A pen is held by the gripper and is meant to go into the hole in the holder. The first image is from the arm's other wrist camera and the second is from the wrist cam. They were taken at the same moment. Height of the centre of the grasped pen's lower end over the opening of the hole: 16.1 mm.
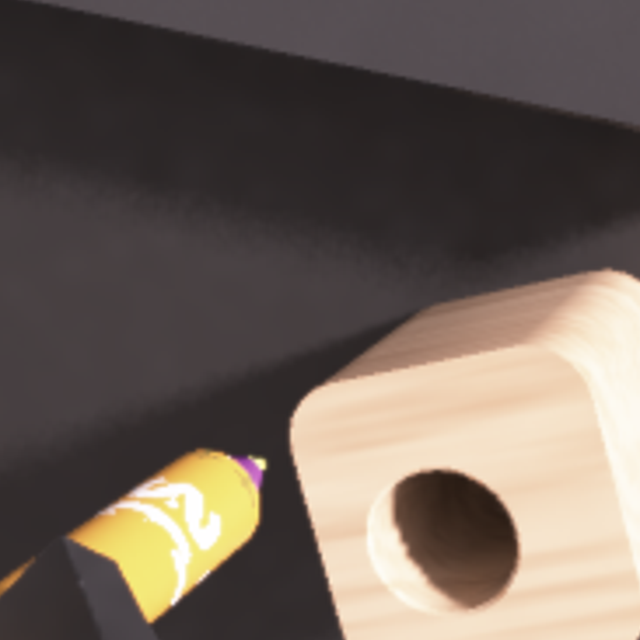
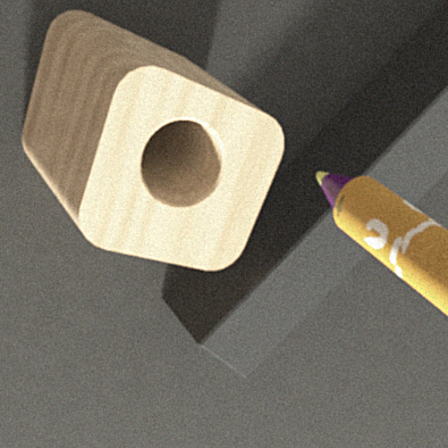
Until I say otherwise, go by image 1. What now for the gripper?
Move the pen 13 mm right and 12 mm toward the bottom of the picture. Then guide it straight in.
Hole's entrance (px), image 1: x=442, y=542
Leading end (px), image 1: x=259, y=463
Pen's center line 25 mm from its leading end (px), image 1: x=147, y=549
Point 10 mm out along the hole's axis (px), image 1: x=412, y=577
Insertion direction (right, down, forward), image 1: [0.38, -0.25, 0.89]
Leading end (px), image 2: x=318, y=174
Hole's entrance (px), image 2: x=184, y=164
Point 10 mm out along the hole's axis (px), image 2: x=208, y=187
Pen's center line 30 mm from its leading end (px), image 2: x=428, y=257
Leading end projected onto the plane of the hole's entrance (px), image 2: x=272, y=140
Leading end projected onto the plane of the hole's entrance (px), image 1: x=318, y=416
